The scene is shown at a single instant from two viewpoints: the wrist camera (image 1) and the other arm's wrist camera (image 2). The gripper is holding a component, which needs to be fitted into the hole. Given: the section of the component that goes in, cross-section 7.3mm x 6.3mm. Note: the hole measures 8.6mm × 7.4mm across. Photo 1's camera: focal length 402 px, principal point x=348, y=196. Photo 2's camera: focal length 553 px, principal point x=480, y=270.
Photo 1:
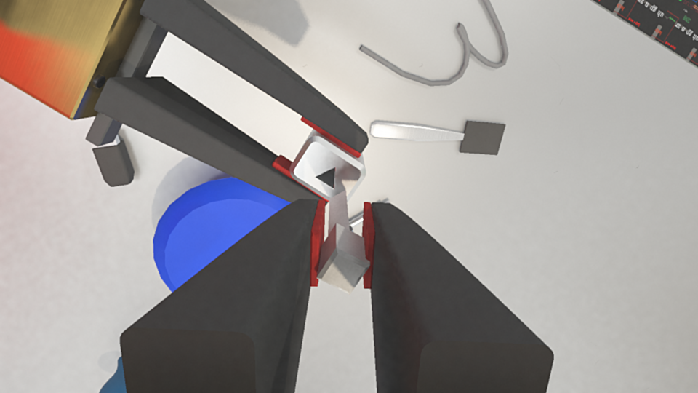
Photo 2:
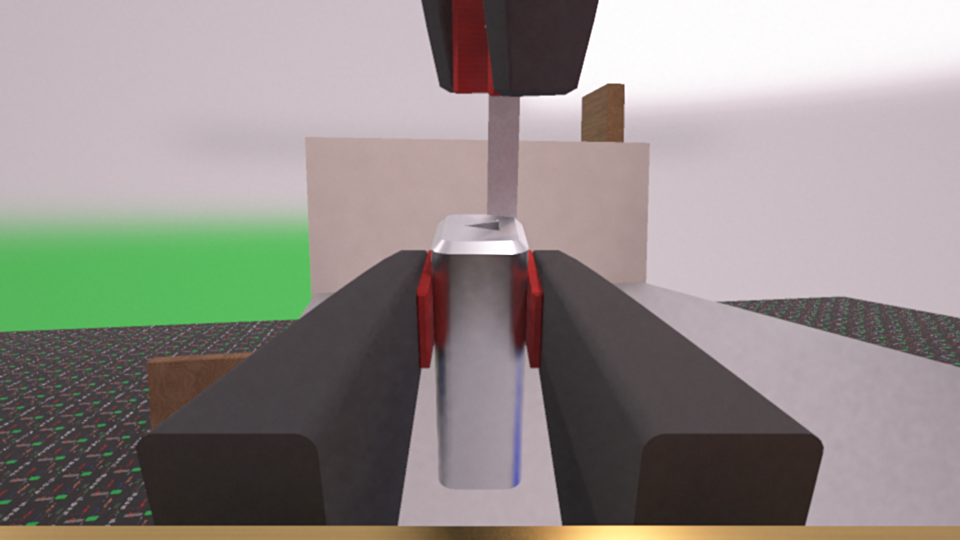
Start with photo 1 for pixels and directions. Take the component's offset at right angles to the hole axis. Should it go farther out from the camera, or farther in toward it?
Farther in toward the camera, 7.6 mm.
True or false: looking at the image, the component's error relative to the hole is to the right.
True
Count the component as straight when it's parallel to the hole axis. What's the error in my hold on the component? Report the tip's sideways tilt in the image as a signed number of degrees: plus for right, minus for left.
-1.7°
